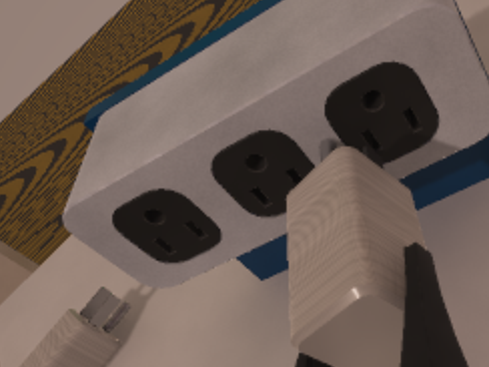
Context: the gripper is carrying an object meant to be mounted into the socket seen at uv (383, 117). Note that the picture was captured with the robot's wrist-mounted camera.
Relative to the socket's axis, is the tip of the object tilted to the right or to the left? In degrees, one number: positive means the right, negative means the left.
-2

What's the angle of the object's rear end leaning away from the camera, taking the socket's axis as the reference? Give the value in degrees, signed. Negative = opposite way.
-2

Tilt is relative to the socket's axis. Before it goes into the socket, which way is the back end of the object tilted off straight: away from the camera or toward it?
The back end is tilted 2° toward the camera.

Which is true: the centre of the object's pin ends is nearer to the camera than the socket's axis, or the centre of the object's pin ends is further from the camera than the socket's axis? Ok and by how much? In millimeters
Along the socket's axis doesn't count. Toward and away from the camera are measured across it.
10.6 mm further

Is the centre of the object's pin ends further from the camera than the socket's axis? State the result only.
Yes

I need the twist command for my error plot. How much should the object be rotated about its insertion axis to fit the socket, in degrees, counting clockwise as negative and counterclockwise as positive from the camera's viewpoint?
-16°

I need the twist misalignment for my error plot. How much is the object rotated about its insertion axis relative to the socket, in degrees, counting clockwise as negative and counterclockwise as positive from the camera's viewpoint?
16°
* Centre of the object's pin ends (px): (343, 156)
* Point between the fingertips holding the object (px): (366, 279)
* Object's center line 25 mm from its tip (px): (352, 214)
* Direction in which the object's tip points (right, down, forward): [-0.12, -0.71, 0.70]
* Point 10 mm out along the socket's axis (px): (387, 139)
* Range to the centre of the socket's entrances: 16.0 cm
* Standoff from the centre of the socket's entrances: 0.5 mm
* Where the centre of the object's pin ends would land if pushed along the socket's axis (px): (342, 155)
